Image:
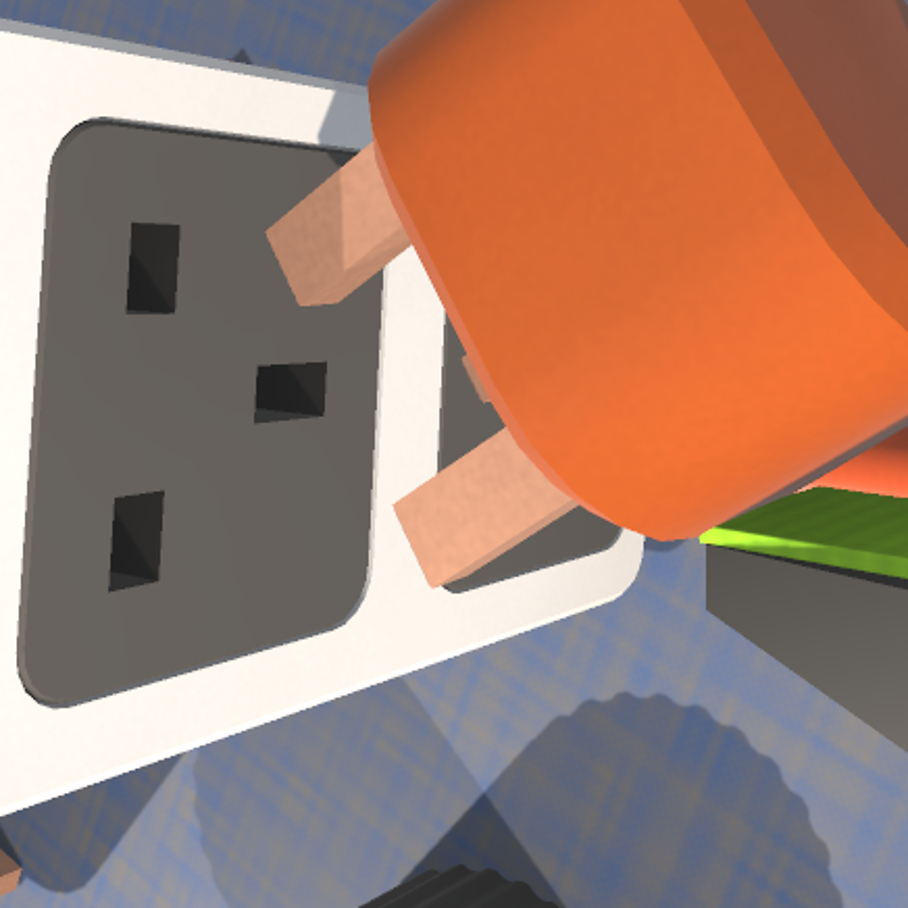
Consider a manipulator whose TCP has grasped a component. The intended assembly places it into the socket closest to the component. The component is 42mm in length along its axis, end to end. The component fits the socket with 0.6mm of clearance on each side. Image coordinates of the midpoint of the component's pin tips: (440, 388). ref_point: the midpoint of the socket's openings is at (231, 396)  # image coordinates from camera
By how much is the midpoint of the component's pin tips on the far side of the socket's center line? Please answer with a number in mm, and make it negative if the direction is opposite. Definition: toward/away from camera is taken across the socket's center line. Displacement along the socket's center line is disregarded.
-4
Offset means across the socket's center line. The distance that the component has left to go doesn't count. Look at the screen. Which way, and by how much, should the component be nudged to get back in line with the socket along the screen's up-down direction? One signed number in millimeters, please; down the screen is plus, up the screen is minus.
+2 mm
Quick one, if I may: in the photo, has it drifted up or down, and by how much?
Up, 2 mm
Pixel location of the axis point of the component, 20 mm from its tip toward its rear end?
(630, 252)
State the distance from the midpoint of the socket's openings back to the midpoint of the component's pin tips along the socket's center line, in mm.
25
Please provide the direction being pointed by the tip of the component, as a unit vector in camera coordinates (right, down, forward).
[-0.73, 0.55, 0.40]
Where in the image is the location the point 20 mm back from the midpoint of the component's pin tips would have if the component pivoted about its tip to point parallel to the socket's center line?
(669, 411)
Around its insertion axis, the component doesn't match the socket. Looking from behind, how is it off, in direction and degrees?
Counter-clockwise by 3°
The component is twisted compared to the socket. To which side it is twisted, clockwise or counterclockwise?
Counterclockwise
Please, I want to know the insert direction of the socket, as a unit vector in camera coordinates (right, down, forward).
[-0.87, -0.01, 0.49]
